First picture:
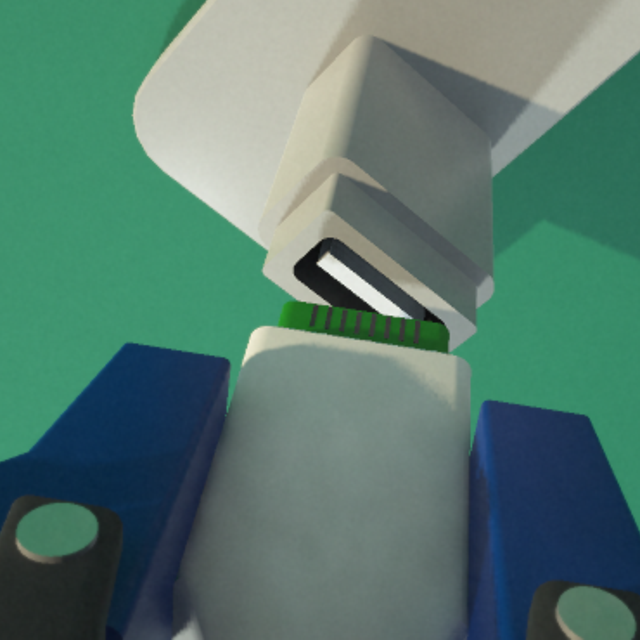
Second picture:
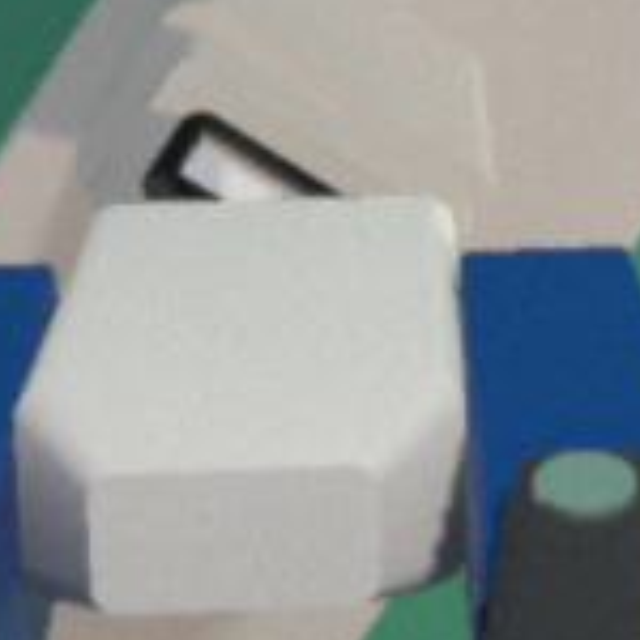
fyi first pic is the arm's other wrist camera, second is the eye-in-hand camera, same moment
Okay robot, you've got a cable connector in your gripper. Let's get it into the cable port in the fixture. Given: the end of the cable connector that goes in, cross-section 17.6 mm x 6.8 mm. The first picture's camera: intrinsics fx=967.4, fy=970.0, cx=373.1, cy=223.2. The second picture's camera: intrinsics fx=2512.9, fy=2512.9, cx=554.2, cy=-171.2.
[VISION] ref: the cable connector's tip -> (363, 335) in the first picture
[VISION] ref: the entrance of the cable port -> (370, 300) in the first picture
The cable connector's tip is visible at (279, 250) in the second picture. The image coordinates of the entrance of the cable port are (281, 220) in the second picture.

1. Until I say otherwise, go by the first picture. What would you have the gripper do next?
Turn the cable connector 35 degrees clockwise, as seen from its rear end. Then push it straight in.
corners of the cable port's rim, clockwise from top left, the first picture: (286, 271), (329, 232), (452, 328), (407, 363)
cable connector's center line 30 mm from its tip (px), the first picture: (325, 578)
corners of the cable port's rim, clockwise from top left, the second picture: (193, 100), (429, 247), (367, 338), (131, 192)
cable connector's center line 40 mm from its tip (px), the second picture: (237, 526)
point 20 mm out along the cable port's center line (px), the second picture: (264, 329)
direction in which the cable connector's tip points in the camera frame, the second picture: [-0.06, -0.16, 0.99]
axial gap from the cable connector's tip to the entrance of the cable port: 6.0 mm
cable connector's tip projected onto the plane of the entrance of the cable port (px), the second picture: (283, 220)
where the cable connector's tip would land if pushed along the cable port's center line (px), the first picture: (369, 300)
